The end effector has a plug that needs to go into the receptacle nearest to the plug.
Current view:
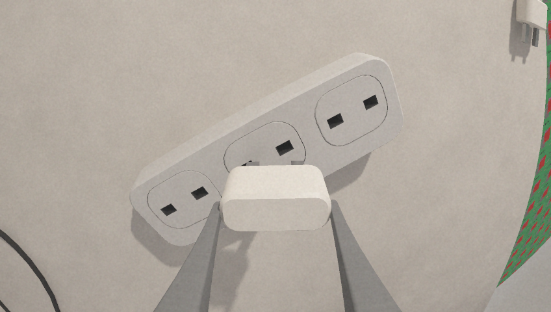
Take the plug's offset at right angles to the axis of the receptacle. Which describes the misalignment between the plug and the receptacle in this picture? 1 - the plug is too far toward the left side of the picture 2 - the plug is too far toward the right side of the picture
2
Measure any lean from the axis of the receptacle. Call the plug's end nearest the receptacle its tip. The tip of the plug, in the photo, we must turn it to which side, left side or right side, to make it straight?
left
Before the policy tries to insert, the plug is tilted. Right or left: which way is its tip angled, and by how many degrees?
Right, 9 degrees
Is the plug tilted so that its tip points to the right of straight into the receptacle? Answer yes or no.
yes
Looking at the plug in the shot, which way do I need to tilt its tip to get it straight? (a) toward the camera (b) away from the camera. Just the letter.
a
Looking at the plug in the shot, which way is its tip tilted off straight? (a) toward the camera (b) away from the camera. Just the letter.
b
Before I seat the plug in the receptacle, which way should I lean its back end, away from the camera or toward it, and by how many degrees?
Away from the camera, by 5 degrees.
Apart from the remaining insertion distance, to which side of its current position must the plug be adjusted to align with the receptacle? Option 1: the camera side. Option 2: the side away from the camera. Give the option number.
1
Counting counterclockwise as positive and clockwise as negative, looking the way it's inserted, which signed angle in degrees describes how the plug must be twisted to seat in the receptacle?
26°
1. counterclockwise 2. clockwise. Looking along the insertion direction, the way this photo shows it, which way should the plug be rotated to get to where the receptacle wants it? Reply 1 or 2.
1
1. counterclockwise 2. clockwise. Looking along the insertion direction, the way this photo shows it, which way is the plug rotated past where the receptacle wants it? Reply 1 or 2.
2
